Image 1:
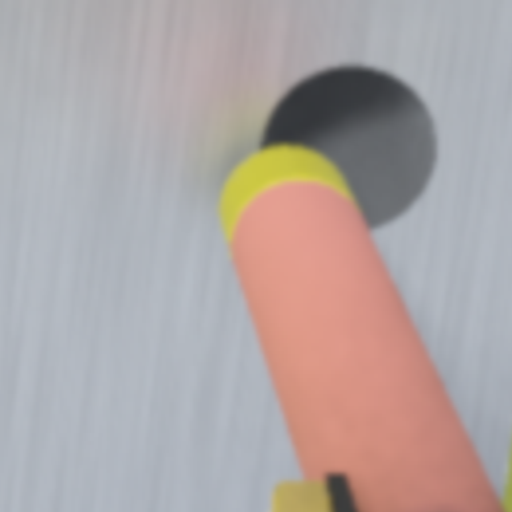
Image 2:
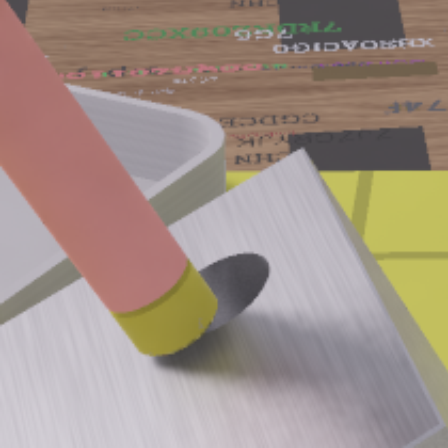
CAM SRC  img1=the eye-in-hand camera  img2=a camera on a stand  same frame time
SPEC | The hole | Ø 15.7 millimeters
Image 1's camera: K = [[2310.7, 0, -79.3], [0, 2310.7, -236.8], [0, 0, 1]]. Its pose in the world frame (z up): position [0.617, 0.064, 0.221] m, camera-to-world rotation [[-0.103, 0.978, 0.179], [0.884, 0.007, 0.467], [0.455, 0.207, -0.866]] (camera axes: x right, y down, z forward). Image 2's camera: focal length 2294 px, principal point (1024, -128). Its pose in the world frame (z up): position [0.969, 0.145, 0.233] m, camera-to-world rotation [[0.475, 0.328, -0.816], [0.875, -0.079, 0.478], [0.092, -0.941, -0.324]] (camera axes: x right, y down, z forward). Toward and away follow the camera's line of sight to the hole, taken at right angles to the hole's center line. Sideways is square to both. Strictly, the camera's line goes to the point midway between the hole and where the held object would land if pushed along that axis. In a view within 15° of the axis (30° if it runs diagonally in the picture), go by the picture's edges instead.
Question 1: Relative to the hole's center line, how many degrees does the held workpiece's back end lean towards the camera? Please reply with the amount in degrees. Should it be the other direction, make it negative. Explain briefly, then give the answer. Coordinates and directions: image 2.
If it were straight, the held workpiece would be seen about 60° from end-on
It's seen about 59° from end-on
Its back end leans 60 - 59 = 1° towards the camera, so its leading end points away from the camera
=> 1
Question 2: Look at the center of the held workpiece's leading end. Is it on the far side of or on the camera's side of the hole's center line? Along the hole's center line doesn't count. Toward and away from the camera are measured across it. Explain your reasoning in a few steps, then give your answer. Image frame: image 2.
Image 2: leading end at (180, 328), hole at (215, 294)
Image 1: leading end at (283, 204), hole at (348, 149)
Let g be the gap along the axis, d the offset away from image 2's camera, and s the offset to the right in image 2
s ≈ -6.0 mm
In image 2 it looks -1.1 mm out along the axis: 0.86 g + 0.5 d + 0.01 s = -1.1
In image 1 it looks 1.7 mm out along the axis: 0.38 g - 0.83 d + 0.42 s = 1.7
Solving: g = 1.4 mm, d = -4.5 mm
=> Camera's side
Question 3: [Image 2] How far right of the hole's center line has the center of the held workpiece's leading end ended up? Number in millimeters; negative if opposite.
-6.0
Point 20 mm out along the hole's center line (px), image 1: (394, 236)
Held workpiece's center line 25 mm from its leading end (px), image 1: (332, 325)
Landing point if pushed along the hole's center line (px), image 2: (186, 335)
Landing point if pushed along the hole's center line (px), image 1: (280, 199)
